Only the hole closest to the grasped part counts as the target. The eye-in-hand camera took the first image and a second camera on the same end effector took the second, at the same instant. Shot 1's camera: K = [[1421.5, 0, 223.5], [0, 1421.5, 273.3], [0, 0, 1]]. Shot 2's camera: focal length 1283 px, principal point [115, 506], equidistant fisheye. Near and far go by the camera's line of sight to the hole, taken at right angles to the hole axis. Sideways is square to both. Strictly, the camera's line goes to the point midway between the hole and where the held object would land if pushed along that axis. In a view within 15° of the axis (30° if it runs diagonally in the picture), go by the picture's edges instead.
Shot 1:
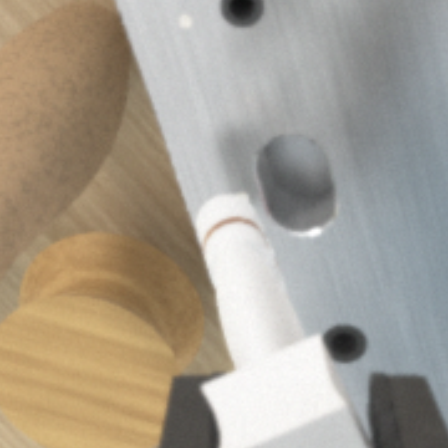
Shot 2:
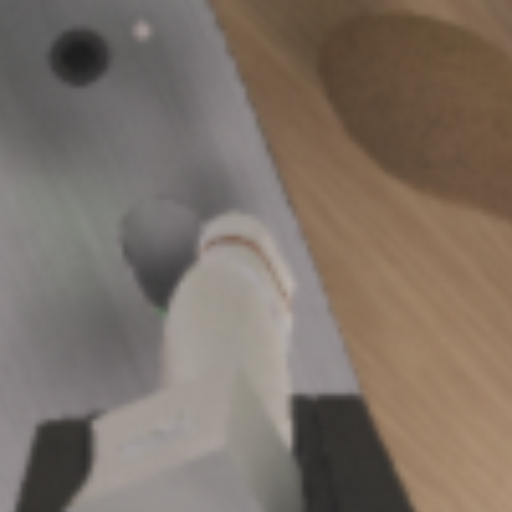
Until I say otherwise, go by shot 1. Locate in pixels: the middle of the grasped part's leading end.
[234, 235]
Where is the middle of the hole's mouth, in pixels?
[296, 186]
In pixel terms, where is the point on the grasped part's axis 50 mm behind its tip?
[290, 416]
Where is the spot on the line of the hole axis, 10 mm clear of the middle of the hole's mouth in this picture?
[293, 215]
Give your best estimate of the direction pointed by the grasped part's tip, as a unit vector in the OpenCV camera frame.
[-0.14, -0.48, 0.86]
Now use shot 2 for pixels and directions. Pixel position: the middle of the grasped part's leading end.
[247, 264]
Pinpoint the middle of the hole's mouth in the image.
[169, 258]
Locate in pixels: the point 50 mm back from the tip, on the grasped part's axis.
[217, 468]
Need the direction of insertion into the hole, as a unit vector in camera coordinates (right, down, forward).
[-0.07, -0.53, 0.85]
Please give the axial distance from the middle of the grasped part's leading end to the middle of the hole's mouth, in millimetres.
12.5 mm
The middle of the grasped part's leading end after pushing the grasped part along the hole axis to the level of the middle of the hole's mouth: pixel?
[232, 232]
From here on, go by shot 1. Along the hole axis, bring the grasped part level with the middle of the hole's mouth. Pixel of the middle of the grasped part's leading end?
[239, 198]
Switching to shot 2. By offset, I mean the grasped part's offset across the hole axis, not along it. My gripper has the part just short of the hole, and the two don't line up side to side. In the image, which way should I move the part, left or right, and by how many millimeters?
Left, 9.7 mm
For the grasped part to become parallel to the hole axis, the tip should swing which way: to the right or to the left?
left
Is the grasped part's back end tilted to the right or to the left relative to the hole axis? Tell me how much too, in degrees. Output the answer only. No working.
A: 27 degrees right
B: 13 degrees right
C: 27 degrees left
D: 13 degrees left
D
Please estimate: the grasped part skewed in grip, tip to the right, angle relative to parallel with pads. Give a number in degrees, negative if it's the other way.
8
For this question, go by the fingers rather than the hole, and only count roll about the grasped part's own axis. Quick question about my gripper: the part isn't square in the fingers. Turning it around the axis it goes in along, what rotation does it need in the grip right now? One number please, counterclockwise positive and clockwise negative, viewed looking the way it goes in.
-23°
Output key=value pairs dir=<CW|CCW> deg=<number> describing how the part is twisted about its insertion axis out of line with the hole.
dir=CCW deg=7
